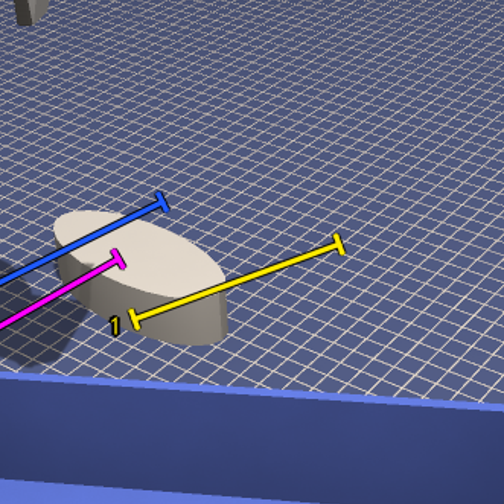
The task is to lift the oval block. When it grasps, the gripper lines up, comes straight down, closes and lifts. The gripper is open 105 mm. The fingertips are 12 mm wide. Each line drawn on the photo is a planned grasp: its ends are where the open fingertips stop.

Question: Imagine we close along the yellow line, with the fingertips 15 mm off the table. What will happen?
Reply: It slips out as the fingers close.
